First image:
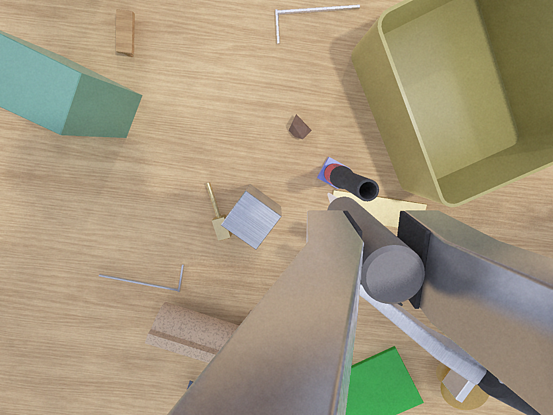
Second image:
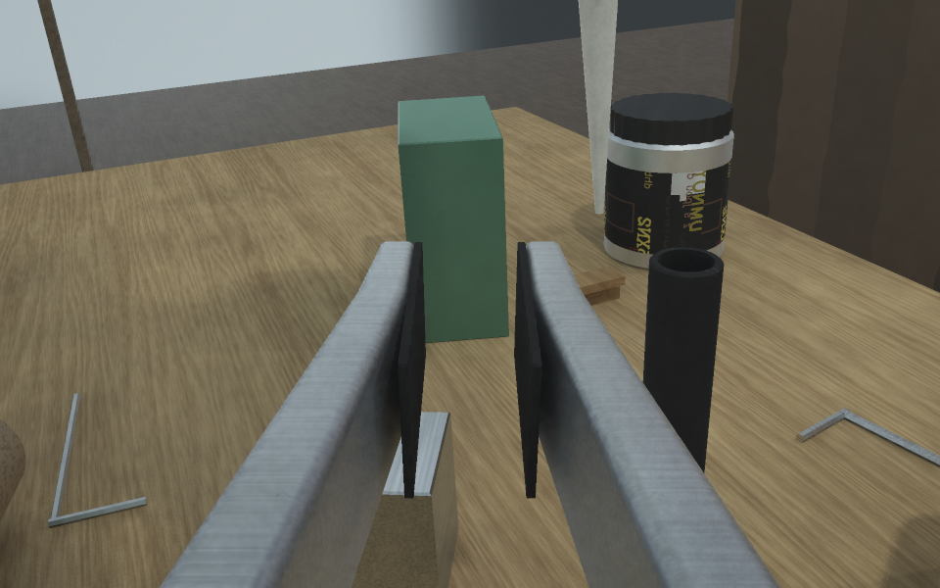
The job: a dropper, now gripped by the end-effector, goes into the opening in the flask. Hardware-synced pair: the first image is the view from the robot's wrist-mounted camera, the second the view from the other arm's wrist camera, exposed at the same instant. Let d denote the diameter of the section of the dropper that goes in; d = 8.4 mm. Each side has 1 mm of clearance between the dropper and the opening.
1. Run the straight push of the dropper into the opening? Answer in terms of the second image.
Not yet. Move the dropper 17 mm right and 17 mm to the near side. Then slide it straight in.
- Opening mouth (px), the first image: [368, 190]
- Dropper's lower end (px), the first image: [328, 194]
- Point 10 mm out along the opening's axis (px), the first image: [373, 193]
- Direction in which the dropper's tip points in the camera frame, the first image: [0.04, -0.20, 0.98]
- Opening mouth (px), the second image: [686, 260]
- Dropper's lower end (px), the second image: [599, 212]
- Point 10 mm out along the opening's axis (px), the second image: [689, 209]
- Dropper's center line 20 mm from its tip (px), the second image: [598, 116]
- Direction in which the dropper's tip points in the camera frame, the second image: [0.07, 0.91, 0.40]
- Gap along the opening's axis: 3 mm
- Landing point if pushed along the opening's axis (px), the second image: [599, 225]
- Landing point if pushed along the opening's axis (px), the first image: [328, 193]
